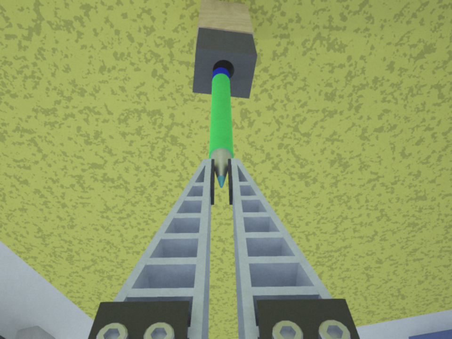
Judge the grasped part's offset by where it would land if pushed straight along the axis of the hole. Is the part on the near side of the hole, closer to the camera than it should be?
No

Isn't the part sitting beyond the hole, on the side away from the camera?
Yes

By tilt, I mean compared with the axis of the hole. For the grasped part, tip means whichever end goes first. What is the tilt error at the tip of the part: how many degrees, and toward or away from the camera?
1.6° away from the camera

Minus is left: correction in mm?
1.7 mm

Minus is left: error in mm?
-1.7 mm

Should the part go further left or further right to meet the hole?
right
